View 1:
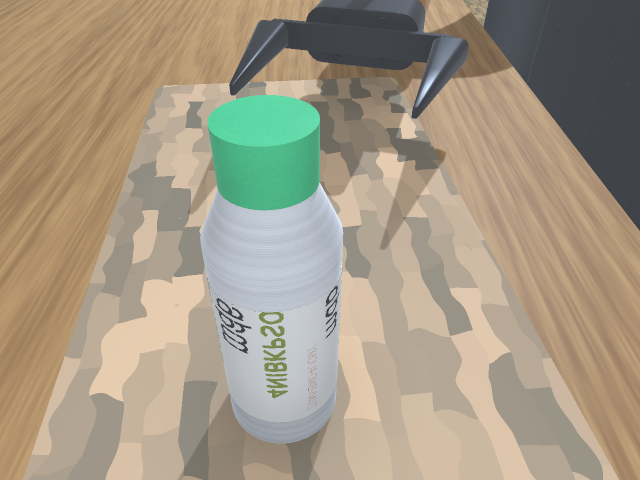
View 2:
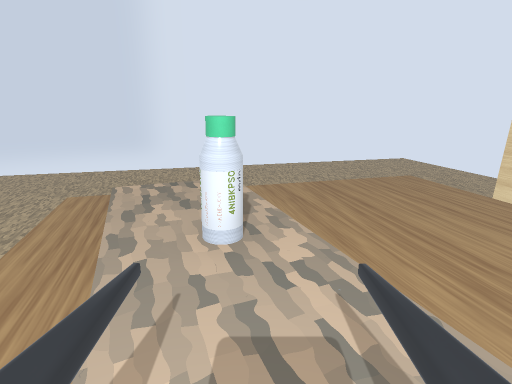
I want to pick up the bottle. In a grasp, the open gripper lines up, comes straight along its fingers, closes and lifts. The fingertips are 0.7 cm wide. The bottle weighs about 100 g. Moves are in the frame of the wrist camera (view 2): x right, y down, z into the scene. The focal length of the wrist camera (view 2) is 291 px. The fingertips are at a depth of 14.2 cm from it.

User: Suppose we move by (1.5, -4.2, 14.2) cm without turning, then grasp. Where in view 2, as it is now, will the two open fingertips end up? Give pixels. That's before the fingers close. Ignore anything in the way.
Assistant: (214, 187) and (322, 187)

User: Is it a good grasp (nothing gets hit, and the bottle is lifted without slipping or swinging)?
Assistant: No.
